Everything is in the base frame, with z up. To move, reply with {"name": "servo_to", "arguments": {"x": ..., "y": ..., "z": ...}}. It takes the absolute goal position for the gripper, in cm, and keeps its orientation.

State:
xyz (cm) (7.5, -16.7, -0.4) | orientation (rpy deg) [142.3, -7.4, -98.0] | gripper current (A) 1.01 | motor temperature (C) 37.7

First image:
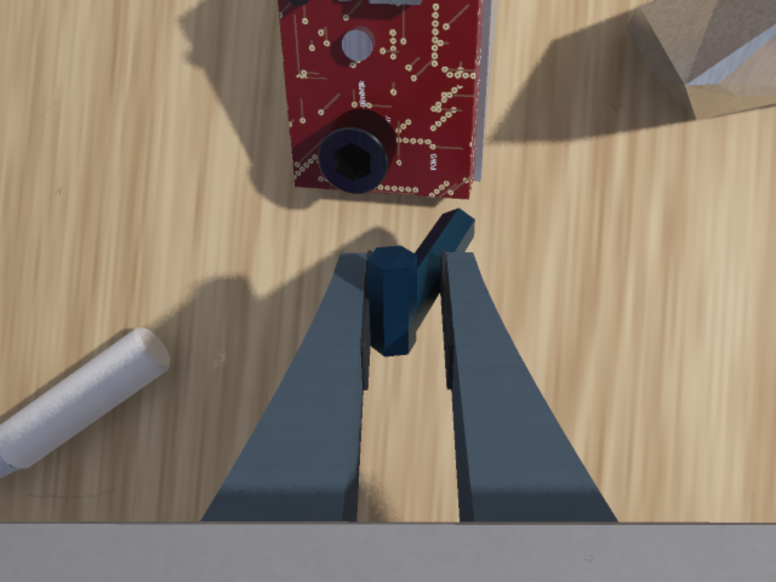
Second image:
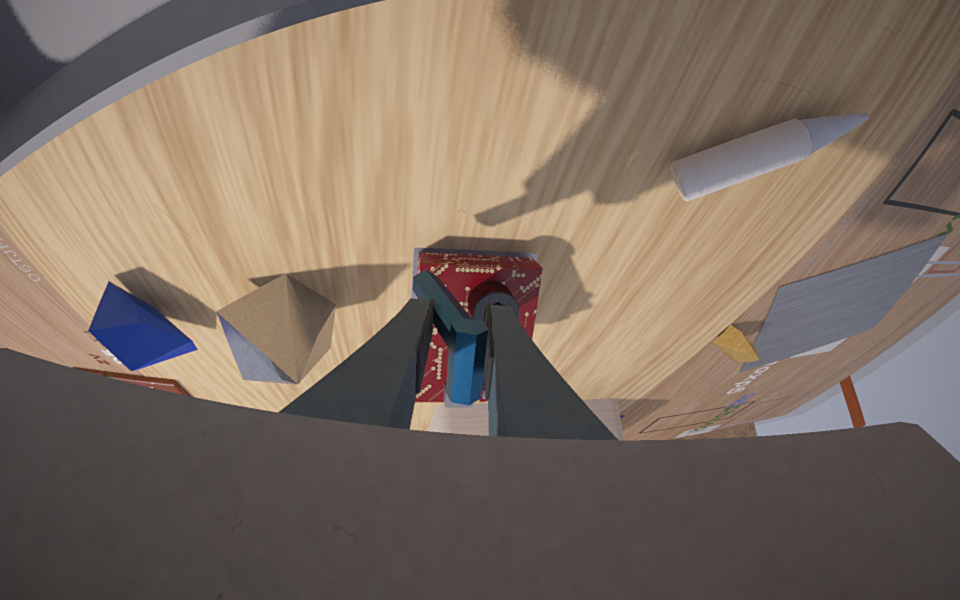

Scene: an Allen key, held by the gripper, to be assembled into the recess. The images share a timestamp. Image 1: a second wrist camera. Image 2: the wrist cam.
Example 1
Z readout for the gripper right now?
-0.4
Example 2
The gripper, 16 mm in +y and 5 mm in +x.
{"name": "servo_to", "arguments": {"x": 8.0, "y": -15.1, "z": -0.4}}
